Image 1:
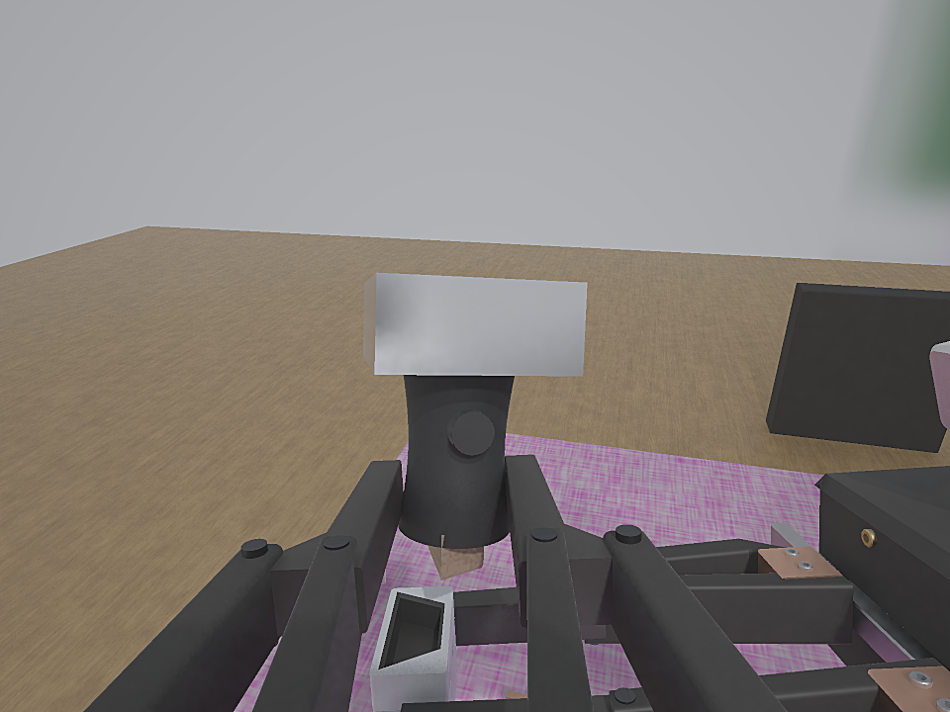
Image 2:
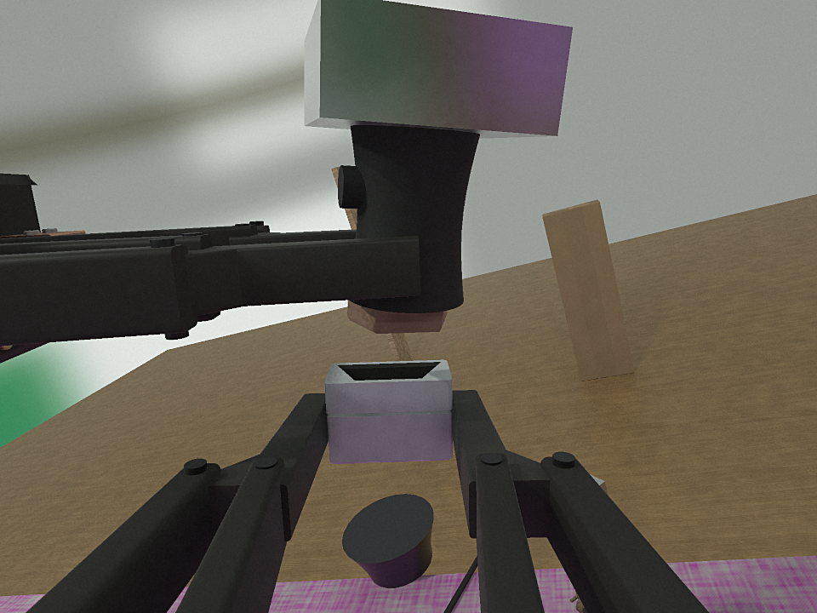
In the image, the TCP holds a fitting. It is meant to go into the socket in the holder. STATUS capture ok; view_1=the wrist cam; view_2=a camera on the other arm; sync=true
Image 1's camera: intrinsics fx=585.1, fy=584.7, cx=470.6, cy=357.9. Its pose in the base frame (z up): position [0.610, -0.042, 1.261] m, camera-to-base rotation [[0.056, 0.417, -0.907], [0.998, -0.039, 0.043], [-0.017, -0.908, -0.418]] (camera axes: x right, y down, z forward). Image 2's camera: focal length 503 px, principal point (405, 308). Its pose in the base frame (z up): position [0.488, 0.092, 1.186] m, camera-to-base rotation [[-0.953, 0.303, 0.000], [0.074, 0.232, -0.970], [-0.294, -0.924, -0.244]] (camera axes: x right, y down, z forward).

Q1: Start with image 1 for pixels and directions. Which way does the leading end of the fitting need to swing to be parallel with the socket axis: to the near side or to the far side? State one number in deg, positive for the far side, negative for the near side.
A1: 5
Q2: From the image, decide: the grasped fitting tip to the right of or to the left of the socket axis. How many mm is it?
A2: 11.0 mm right
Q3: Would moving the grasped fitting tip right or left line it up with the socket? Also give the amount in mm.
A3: 11.0 mm left
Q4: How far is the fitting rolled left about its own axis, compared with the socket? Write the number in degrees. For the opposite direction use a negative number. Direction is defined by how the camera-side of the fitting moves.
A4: -14
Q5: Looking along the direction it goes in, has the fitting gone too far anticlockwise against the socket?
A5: Yes
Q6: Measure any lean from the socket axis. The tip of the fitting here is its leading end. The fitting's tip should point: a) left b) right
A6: b
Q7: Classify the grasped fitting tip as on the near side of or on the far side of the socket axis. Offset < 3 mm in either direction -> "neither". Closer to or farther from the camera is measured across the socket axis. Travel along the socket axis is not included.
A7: far side
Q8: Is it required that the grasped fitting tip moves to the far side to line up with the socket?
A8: no
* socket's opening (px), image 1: (415, 625)
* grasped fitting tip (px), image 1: (453, 555)
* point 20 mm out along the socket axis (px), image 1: (411, 554)
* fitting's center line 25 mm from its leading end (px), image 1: (455, 463)
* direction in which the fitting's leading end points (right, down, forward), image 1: [-0.03, 1.00, 0.07]
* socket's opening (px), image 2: (388, 371)
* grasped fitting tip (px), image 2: (403, 325)
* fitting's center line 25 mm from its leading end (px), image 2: (409, 235)
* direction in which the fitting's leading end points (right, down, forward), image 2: [-0.06, 0.95, 0.29]
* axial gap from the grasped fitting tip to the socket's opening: 16.9 mm
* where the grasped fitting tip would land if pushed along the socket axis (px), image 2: (405, 383)
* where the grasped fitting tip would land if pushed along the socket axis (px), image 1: (456, 613)
